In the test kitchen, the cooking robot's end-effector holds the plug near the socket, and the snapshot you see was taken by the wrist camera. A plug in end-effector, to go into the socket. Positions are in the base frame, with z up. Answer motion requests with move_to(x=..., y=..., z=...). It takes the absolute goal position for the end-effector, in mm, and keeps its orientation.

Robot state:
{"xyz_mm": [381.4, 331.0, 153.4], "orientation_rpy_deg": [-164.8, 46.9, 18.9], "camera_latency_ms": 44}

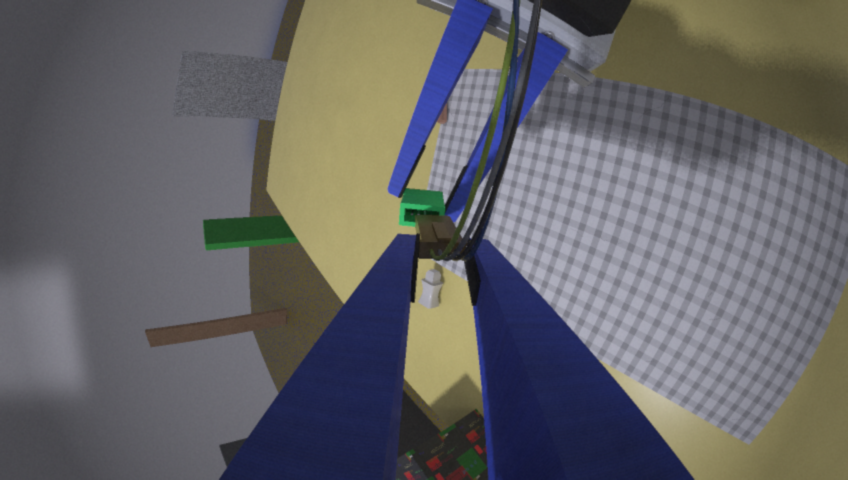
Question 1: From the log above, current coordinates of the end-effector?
[381.4, 331.0, 153.4]
